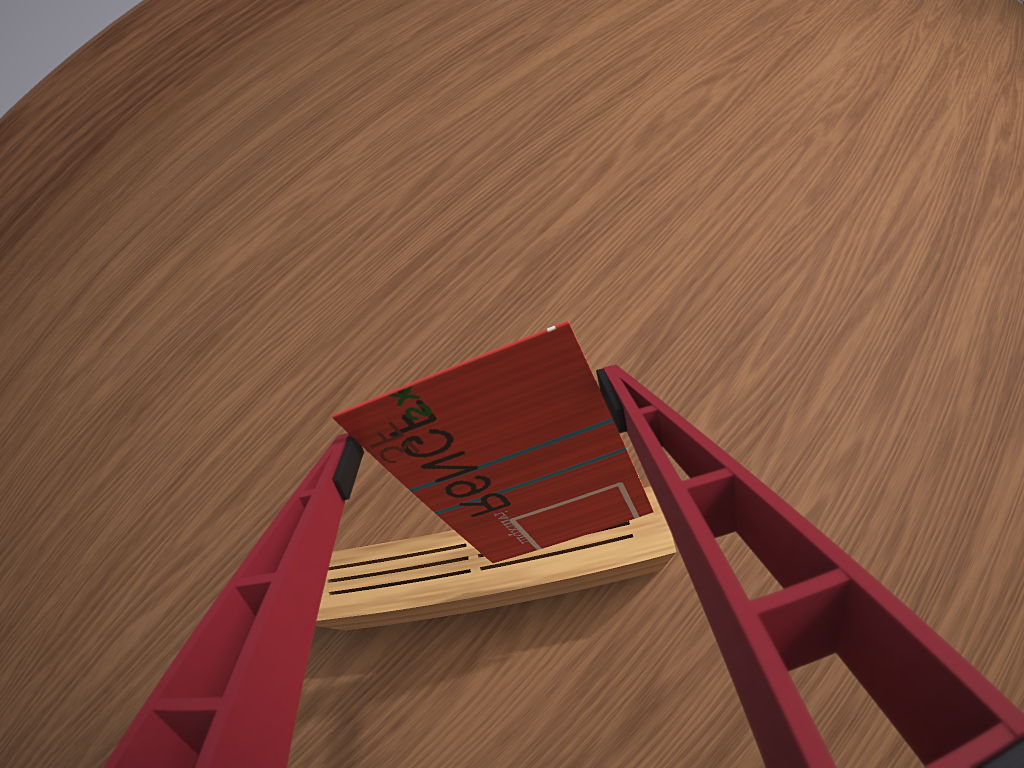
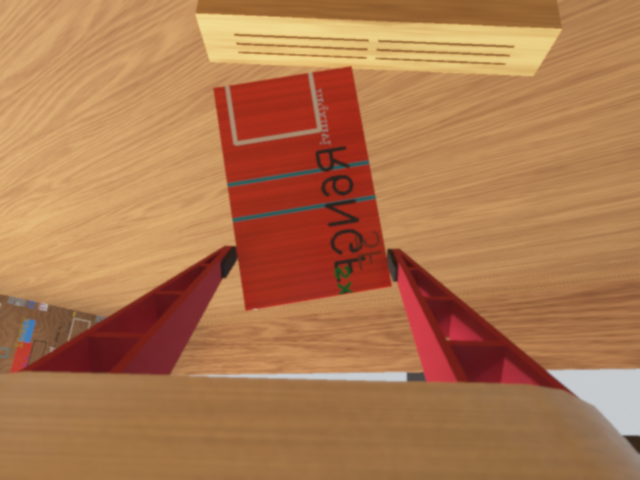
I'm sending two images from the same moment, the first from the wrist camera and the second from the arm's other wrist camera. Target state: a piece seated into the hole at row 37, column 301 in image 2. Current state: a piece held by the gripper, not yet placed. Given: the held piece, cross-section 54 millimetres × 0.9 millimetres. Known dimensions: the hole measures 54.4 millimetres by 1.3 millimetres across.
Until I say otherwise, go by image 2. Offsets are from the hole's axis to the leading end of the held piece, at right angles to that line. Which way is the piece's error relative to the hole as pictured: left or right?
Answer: Left
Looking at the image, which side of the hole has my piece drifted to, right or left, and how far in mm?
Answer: Left, 5.8 mm
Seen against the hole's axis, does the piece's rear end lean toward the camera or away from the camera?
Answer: away
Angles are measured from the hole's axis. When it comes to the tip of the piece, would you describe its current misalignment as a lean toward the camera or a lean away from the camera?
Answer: Toward
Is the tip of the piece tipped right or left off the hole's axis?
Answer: left
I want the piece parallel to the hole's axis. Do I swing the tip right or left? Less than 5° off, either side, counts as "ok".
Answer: right
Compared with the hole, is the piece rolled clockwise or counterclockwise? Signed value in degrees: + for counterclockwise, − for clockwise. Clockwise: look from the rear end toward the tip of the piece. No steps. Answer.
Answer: +1
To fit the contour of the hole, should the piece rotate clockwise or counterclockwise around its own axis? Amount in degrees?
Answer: clockwise, 1°
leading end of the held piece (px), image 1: x=571, y=538
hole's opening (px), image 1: x=556, y=553
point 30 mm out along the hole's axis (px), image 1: x=551, y=536
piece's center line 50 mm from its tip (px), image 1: x=510, y=460
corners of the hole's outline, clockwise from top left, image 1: x=482, y=566, x=629, y=534, x=630, y=537, x=483, y=570
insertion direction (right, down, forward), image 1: [0.13, 0.44, 0.89]
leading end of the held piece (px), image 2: x=282, y=77
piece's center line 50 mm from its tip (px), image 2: x=303, y=202
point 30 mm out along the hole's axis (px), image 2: x=295, y=98
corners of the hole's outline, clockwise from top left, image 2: x=236, y=33, x=366, y=39, x=366, y=41, x=236, y=36
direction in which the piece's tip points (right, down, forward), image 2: [-0.16, -0.98, 0.12]
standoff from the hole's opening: 20.2 mm
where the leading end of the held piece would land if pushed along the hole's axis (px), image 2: x=286, y=36
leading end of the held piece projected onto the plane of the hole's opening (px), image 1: x=573, y=549
